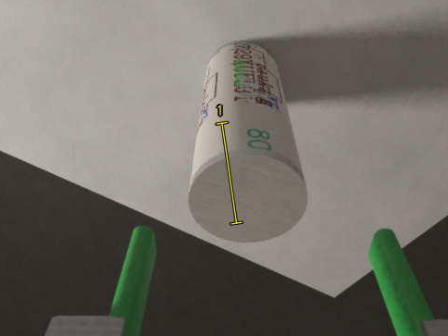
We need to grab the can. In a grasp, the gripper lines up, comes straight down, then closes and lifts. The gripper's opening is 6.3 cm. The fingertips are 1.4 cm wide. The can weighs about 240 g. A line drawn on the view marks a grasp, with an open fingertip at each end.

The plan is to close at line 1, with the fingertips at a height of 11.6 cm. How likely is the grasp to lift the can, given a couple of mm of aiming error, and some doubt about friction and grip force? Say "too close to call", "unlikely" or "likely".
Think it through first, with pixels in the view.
Open fingertips: (222, 123) and (236, 223)
Way in: clear.
The fingers overlap it by 1.8 cm from their tips.
Width at the pads: 5.1 cm
Once gripped, the pads press on it about 10° from head-on.
Weight: about 240 g
Center of mass: (244, 122), 0.8 cm horizontally from the middle of where it's gripped
The pads can hold that.
Answer: likely
